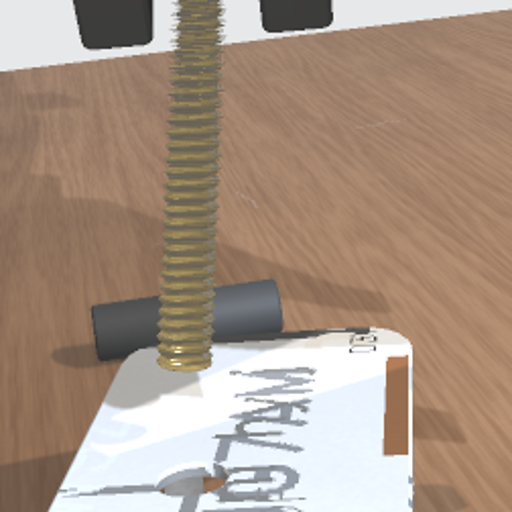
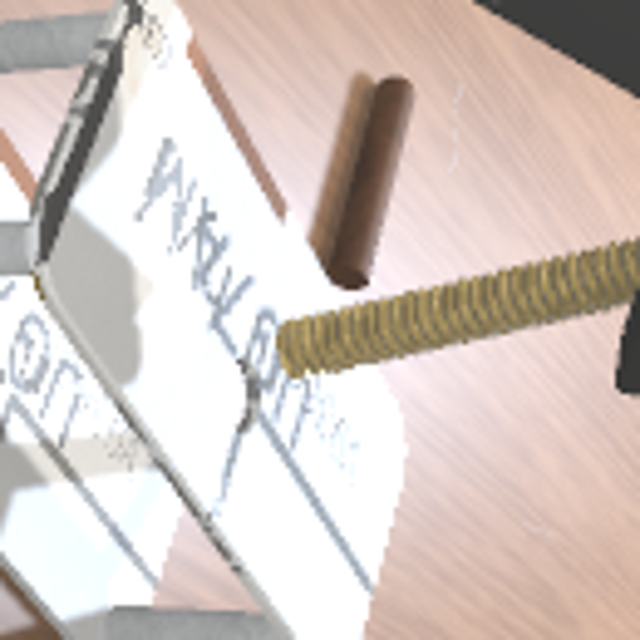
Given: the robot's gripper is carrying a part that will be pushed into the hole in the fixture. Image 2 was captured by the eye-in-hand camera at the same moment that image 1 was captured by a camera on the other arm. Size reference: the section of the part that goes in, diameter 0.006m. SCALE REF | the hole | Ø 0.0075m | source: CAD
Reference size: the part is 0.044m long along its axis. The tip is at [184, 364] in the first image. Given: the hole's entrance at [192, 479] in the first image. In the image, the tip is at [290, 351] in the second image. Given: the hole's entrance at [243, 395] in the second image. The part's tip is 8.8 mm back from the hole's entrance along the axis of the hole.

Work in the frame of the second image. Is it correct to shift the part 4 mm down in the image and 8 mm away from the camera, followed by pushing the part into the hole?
No. Tilt the part's back end 11° down in the image, pivoting on its tip. Then make that move, and slide it straight in.
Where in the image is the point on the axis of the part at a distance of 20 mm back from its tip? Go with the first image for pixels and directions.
[192, 175]
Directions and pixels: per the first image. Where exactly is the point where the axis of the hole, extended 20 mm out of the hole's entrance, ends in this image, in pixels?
[167, 291]
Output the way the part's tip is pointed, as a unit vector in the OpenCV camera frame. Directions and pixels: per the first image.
[-0.06, 0.98, 0.16]
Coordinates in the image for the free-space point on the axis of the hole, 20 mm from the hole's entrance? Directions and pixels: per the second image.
[432, 395]
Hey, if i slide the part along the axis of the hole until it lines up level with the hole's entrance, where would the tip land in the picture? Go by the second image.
[206, 352]
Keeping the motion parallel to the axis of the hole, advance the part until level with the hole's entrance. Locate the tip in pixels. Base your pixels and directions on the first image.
[194, 441]
